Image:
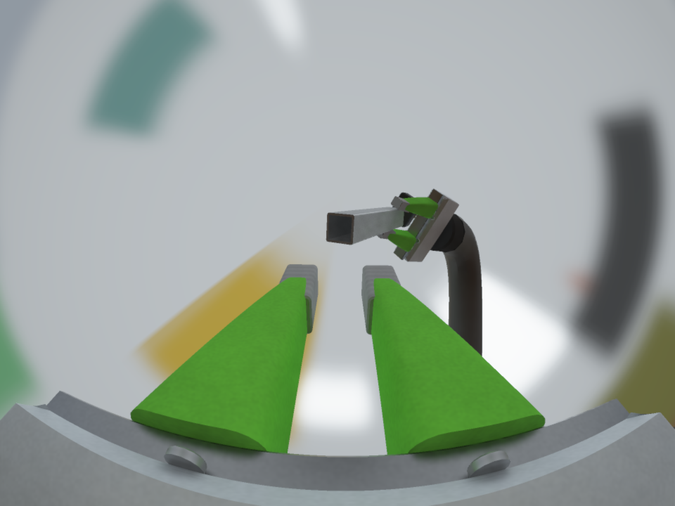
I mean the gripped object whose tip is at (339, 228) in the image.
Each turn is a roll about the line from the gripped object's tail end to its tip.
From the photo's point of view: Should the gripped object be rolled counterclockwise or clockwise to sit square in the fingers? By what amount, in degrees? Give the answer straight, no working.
27 degrees clockwise
